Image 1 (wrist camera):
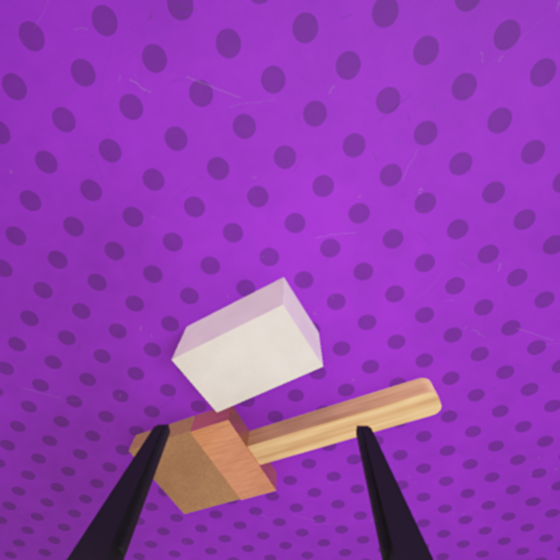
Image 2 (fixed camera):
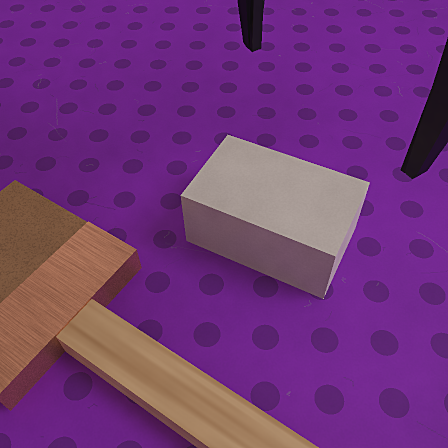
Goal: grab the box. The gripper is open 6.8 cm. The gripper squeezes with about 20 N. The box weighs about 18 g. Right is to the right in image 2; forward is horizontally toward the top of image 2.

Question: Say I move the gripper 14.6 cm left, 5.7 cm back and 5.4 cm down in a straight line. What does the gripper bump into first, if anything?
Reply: Nothing
